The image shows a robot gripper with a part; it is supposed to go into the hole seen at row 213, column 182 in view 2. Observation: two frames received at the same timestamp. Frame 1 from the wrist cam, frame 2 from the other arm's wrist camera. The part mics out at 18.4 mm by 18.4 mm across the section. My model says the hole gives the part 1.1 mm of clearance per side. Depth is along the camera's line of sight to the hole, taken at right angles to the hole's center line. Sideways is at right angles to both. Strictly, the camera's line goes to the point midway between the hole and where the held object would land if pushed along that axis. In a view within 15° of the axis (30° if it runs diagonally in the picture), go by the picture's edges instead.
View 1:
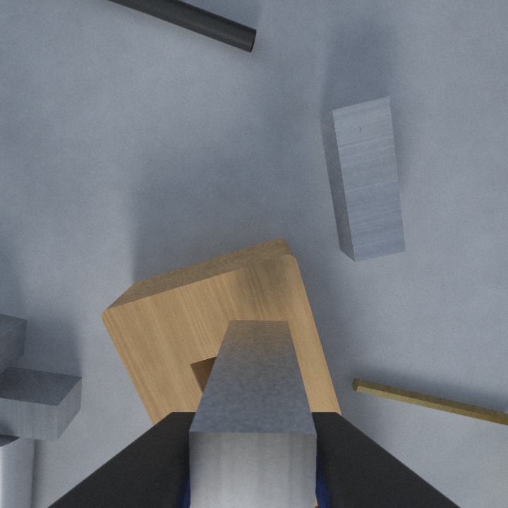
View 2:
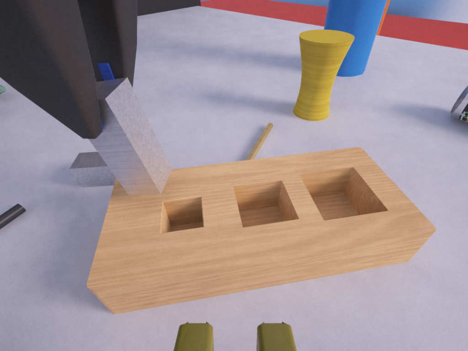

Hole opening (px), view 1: (226,380)
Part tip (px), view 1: (258,348)
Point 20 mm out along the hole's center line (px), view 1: (221,423)
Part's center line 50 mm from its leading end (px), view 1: (252,479)
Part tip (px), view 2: (151,181)
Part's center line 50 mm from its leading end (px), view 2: (99,95)
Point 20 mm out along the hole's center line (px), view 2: (175,185)
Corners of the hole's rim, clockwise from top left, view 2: (162,201), (200,196), (203,226), (160,232)
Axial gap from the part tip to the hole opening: 9.6 mm
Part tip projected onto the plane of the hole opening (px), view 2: (155,194)
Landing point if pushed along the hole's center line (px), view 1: (258,333)
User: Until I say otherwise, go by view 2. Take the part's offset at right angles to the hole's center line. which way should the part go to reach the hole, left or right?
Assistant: right
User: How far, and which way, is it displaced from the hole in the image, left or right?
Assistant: 10.5 mm left
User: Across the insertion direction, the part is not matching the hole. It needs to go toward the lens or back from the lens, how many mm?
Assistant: Toward the lens, 19.6 mm.
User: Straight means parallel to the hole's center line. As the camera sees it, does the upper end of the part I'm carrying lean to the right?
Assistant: No
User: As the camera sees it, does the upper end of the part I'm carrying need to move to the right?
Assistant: Yes
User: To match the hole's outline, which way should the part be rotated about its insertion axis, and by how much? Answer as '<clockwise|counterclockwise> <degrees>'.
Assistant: counterclockwise 17.5
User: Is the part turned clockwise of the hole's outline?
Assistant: Yes.
